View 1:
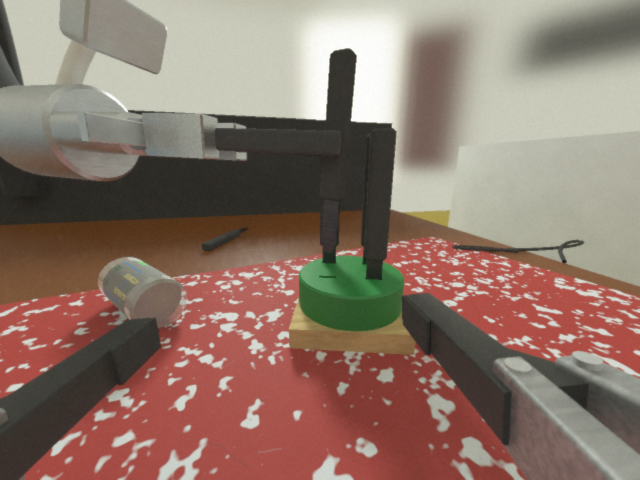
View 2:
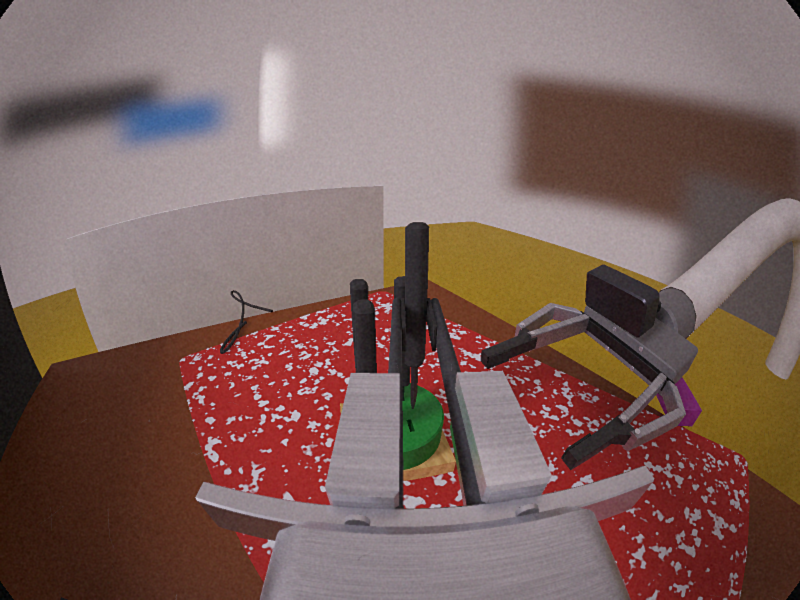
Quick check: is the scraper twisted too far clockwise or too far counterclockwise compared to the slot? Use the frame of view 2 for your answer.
clockwise

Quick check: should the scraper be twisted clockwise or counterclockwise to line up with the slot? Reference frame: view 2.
counterclockwise

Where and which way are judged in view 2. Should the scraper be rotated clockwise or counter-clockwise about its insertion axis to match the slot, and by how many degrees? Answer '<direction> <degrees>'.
counter-clockwise 27

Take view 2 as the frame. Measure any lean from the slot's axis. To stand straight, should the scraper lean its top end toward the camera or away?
toward

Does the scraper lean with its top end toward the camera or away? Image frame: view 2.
away

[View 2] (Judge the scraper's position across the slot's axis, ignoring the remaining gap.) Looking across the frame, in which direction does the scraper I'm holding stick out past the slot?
To the right.

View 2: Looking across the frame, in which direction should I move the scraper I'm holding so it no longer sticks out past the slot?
To the left.

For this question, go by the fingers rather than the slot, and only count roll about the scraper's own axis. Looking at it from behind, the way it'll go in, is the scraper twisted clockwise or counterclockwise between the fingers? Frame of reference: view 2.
clockwise

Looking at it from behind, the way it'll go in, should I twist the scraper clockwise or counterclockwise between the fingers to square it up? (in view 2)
counterclockwise

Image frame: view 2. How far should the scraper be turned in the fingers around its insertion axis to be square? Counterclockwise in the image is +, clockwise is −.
16°
